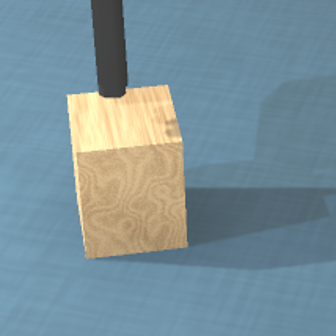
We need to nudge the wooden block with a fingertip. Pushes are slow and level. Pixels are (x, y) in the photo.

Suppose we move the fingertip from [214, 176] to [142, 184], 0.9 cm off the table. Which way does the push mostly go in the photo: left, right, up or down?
left

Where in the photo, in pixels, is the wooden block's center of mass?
[127, 171]

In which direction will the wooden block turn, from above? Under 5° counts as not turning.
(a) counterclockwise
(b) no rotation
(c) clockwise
a
